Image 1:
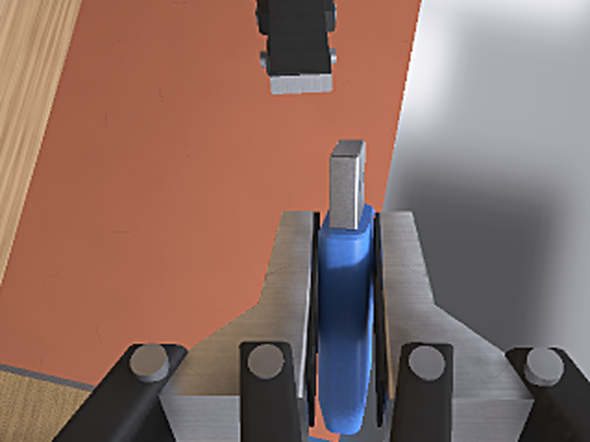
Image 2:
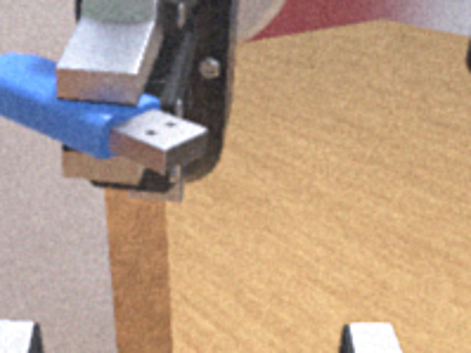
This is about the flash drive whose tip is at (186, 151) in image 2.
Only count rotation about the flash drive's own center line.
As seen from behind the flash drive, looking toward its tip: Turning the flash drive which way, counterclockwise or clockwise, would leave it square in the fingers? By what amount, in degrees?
clockwise, 6.6 deg

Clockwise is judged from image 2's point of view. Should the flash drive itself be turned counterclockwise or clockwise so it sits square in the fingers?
counterclockwise
